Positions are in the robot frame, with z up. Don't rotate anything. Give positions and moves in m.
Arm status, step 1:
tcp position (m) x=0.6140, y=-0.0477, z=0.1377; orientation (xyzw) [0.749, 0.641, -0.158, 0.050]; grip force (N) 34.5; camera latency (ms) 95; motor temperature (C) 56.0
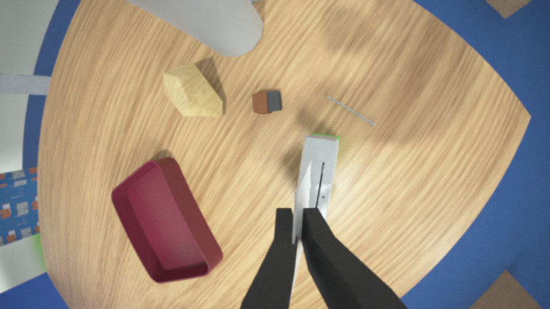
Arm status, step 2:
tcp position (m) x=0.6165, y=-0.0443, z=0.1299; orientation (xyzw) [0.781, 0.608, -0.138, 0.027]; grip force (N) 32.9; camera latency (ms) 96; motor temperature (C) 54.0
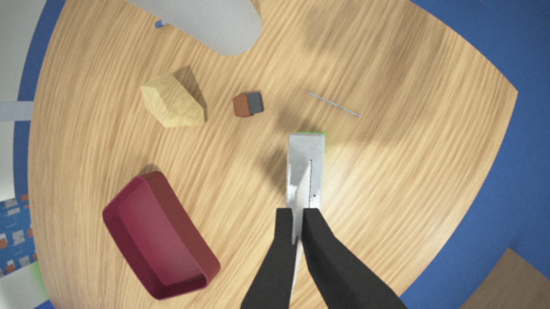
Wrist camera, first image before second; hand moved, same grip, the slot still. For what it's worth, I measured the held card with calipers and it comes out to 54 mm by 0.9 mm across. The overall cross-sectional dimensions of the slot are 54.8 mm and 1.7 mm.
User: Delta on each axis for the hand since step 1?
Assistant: x=0.0025, y=0.0034, z=-0.0078
